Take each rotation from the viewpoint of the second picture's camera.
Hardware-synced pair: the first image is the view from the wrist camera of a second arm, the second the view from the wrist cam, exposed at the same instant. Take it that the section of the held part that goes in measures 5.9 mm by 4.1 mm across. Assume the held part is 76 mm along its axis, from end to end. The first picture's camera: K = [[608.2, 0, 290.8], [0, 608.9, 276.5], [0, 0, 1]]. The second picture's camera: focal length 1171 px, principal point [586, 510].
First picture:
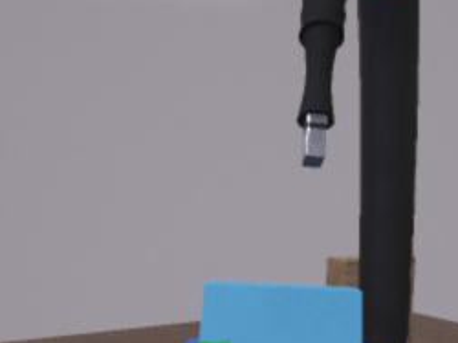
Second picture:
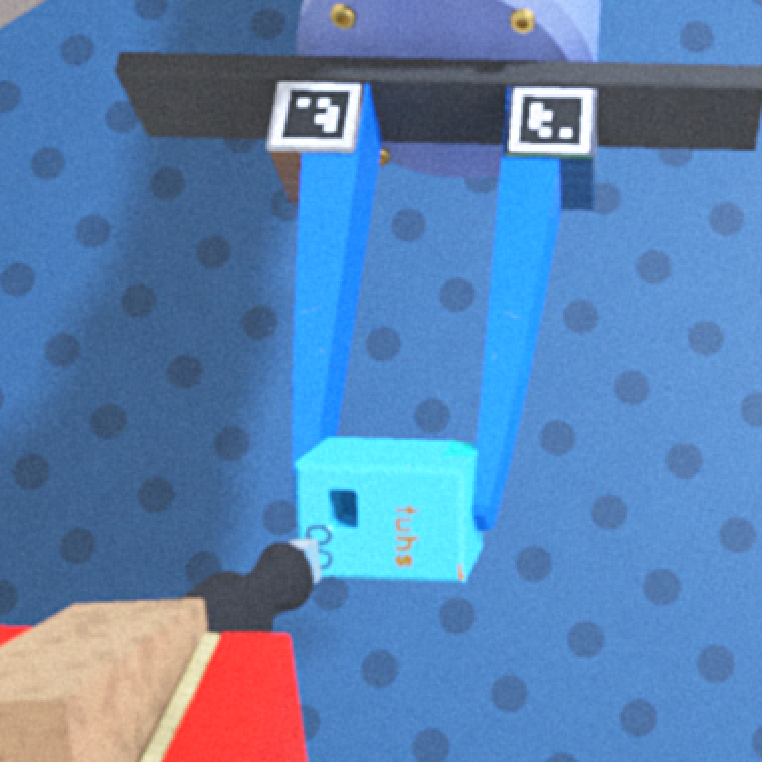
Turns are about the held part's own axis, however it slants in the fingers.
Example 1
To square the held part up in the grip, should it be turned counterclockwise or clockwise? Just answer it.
clockwise
